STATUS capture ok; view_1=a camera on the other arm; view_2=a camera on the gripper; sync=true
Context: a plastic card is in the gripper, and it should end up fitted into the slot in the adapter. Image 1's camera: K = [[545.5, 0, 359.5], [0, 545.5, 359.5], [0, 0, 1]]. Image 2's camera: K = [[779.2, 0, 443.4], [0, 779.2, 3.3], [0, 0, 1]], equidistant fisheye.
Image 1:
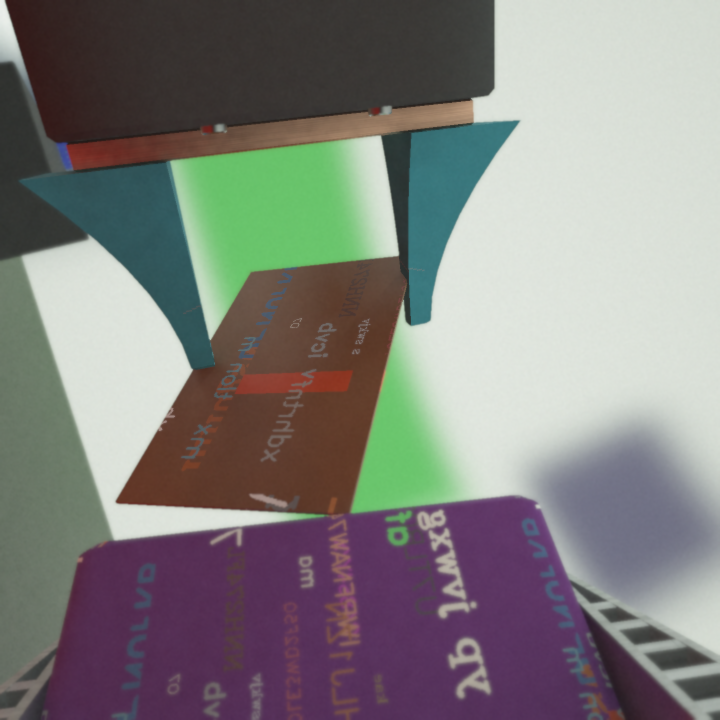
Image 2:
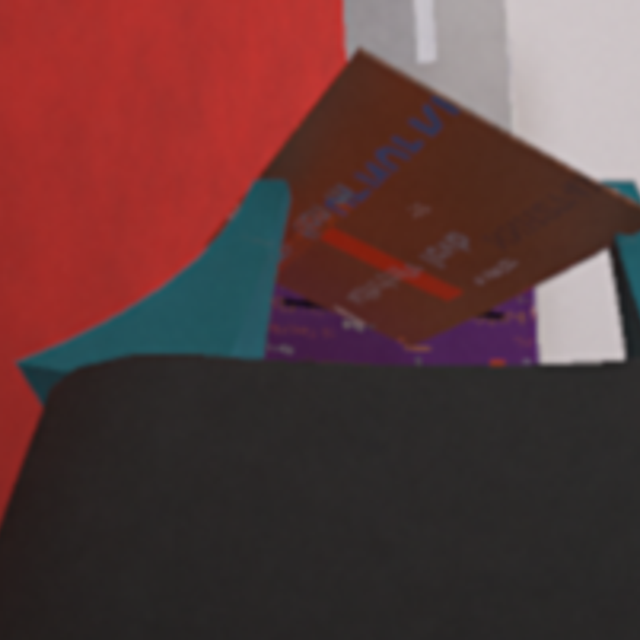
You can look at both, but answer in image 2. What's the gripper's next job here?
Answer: Tilt the plastic card's tail end 19.0° to the left and 3.9° toward the viewer, pivoting on its tip. Roll it 15.9° anticlockwise, as seen from its tail end. Move the plastic card 20.0 mm to the right and 5.8 mm away from the viewer. Then guide it straight in.
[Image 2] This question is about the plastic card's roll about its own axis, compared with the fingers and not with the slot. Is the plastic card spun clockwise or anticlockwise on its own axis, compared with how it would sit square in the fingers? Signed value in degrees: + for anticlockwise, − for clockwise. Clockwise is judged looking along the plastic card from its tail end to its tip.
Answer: -15.6
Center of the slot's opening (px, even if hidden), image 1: (331, 560)
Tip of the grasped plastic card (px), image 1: (223, 509)
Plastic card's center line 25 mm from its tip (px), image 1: (263, 414)
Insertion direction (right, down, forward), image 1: [0.13, 0.71, -0.69]
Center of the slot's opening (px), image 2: (394, 310)
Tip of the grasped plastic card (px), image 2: (310, 299)
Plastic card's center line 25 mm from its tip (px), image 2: (353, 268)
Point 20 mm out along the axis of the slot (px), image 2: (404, 286)
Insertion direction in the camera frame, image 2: [-0.17, 0.62, 0.77]
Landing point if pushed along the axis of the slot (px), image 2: (309, 313)
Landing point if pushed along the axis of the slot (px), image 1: (220, 568)
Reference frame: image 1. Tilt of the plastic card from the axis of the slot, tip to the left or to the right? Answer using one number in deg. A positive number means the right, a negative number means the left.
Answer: -19.4
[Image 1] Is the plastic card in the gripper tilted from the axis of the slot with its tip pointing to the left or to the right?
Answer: Left
